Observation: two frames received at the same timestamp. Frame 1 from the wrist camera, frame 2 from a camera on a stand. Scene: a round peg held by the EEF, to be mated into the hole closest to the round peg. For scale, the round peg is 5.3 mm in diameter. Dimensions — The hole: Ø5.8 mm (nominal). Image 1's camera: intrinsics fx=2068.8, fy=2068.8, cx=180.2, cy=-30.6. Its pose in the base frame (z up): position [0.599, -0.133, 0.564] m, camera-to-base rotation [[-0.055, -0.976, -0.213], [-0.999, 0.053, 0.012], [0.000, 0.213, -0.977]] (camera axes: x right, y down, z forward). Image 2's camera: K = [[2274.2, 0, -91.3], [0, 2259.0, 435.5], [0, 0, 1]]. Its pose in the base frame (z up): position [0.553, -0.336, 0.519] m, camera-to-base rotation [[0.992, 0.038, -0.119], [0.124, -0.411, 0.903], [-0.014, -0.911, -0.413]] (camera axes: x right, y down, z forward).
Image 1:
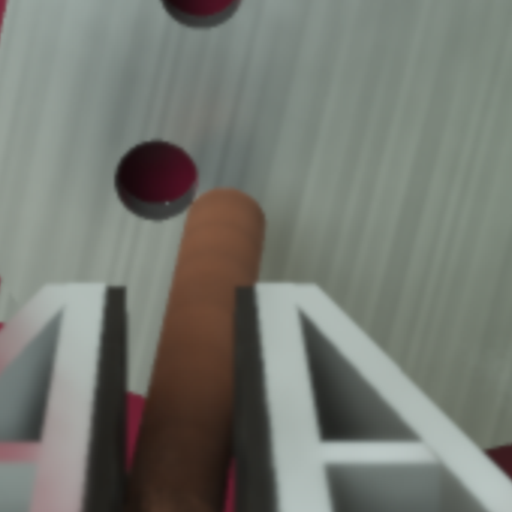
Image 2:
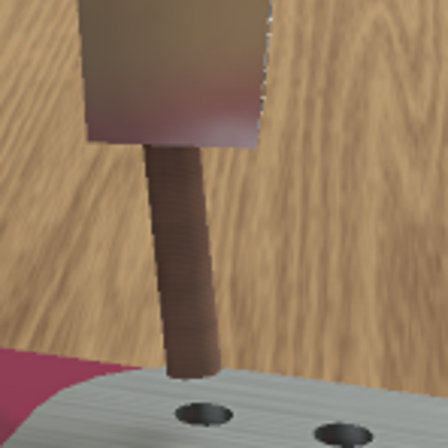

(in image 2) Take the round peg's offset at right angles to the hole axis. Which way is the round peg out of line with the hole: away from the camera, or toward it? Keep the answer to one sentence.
It is out of line toward the camera.
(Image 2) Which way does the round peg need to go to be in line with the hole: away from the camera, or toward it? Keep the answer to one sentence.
It needs to go away from the camera.
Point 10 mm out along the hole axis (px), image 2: (207, 320)
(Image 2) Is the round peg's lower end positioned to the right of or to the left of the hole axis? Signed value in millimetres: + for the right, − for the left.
-1.1
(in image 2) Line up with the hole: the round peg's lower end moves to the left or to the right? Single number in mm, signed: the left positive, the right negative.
-1.1
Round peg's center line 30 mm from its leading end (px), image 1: (176, 489)
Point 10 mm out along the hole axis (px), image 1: (154, 229)
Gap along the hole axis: 6.5 mm
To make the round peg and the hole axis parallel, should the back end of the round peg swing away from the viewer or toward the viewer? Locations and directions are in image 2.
Toward
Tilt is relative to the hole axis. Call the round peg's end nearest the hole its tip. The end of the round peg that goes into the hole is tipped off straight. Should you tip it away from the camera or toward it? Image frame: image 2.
away
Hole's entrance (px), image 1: (156, 180)
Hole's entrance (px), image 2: (203, 414)
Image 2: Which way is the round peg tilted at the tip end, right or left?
Right
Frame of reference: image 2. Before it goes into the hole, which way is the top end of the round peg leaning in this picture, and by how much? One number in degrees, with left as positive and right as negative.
8°
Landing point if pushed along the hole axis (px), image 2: (192, 432)
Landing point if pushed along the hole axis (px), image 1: (223, 192)
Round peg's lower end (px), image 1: (226, 224)
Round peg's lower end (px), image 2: (194, 371)
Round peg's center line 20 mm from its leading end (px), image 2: (173, 168)
